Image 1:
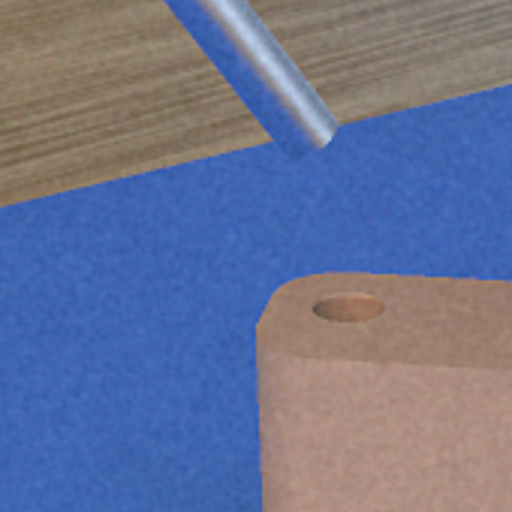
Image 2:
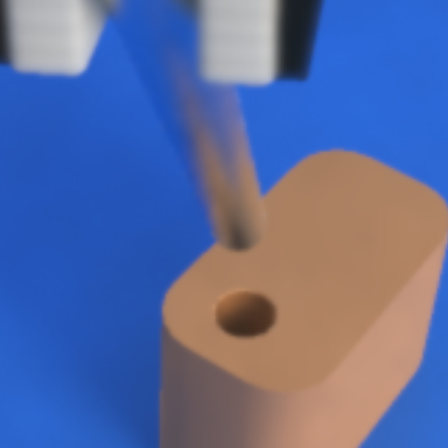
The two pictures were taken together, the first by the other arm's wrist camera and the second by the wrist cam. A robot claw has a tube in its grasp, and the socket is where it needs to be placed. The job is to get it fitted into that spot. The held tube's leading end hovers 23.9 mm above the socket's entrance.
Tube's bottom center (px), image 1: [312, 139]
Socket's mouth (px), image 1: [348, 307]
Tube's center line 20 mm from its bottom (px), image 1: [221, 21]
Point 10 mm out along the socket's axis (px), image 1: [347, 239]
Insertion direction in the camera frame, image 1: [-0.04, 0.89, 0.46]
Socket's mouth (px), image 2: [245, 312]
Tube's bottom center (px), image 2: [238, 223]
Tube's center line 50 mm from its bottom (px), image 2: [209, 137]
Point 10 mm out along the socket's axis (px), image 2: [248, 270]
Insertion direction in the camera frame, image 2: [-0.10, 0.76, 0.64]
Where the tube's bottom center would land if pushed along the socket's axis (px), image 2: [230, 330]
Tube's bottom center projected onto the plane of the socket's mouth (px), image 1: [316, 306]
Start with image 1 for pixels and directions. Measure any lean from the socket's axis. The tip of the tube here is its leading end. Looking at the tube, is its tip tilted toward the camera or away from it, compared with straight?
away
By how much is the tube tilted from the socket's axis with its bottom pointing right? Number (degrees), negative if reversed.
34
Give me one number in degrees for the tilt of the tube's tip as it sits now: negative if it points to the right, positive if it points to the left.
-34°
